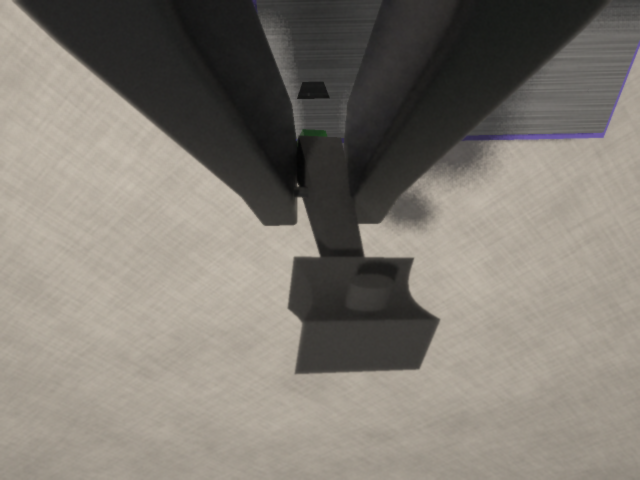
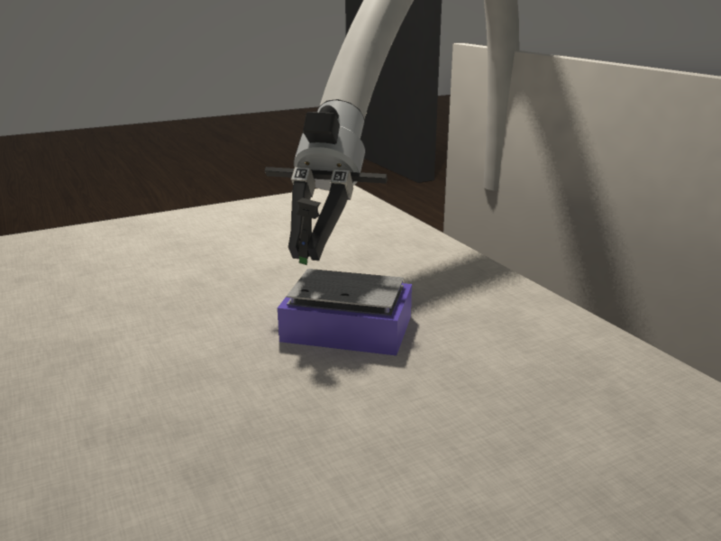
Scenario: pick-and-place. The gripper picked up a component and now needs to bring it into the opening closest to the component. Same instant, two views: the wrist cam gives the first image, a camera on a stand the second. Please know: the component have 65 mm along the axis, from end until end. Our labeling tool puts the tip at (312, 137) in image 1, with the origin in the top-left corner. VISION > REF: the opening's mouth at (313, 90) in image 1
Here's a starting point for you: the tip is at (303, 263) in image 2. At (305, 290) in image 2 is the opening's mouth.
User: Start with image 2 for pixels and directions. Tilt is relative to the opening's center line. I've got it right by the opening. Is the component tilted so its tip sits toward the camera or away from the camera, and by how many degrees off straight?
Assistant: Tip away from the camera, 3°

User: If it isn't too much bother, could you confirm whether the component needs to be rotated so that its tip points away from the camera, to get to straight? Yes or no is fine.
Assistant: No

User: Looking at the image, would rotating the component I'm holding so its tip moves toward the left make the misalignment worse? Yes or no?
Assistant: Yes

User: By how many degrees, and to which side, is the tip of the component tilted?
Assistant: 7° to the left

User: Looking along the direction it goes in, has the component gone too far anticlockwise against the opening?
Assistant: No

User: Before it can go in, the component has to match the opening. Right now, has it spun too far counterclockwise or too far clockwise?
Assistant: clockwise

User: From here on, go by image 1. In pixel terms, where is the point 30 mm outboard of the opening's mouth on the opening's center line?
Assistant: (312, 138)

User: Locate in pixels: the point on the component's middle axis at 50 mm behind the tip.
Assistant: (347, 276)

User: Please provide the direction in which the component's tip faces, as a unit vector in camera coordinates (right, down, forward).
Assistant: [-0.13, -0.64, 0.76]

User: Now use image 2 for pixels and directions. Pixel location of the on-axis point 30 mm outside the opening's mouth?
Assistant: (303, 263)

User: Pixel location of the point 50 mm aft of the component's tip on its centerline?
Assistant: (308, 216)

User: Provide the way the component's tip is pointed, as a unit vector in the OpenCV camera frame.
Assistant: [-0.11, 0.90, 0.43]

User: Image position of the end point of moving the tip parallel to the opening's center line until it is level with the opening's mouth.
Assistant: (305, 290)

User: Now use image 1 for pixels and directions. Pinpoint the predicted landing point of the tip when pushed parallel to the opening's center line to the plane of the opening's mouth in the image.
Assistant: (313, 90)

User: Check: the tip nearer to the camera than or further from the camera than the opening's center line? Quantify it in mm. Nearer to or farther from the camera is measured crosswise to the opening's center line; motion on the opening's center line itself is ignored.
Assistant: 0 mm
